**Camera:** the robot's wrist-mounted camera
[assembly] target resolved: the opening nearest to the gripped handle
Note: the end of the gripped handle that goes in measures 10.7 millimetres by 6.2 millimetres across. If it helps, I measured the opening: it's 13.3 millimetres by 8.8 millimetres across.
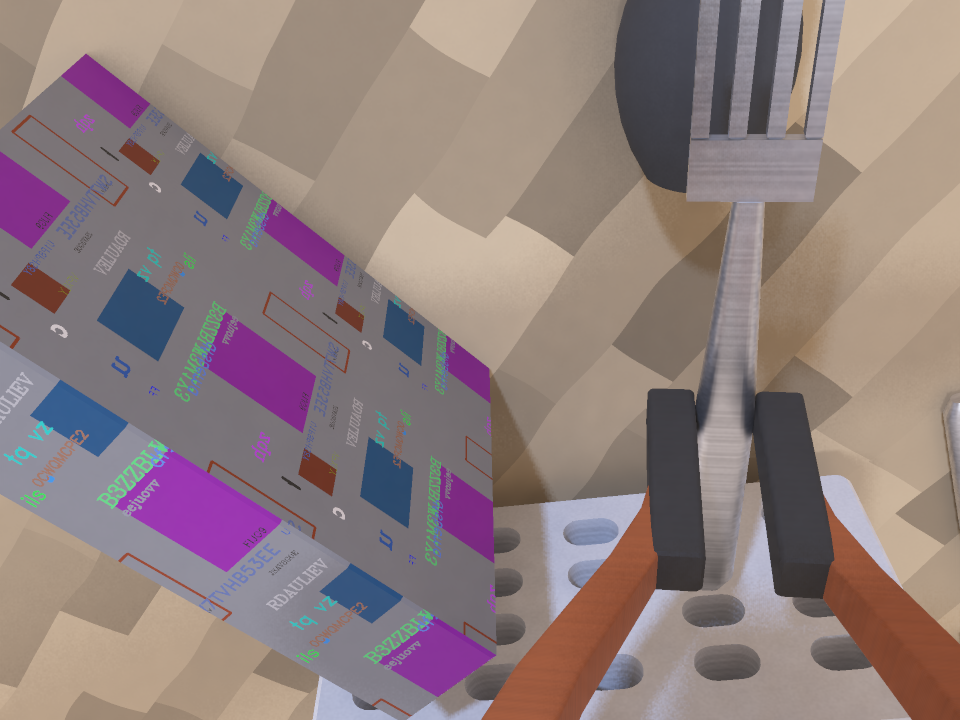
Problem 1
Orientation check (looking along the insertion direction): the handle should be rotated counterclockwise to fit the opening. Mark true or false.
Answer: True

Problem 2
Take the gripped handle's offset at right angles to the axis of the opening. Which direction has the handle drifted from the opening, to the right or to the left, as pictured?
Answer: It has drifted to the left.

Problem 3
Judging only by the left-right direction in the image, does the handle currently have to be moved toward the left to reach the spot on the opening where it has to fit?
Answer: No

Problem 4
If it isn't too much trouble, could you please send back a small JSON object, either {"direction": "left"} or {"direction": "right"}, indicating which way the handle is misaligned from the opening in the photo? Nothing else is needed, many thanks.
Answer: {"direction": "left"}

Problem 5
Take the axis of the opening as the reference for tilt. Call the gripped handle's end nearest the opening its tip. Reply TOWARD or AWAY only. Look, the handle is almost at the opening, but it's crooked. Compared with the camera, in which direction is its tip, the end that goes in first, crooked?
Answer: AWAY

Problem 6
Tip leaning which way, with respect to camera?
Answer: Away from the camera.

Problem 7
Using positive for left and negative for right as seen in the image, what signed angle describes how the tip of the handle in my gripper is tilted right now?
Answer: 4.1°

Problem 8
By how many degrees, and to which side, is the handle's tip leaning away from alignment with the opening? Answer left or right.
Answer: 4.1 degrees, left

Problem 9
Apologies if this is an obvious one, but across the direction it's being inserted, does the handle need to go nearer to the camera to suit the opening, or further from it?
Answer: further

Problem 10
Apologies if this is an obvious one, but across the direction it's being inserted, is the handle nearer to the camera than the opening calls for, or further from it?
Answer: nearer

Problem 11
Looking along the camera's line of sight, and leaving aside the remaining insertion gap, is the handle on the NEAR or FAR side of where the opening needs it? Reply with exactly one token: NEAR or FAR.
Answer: NEAR
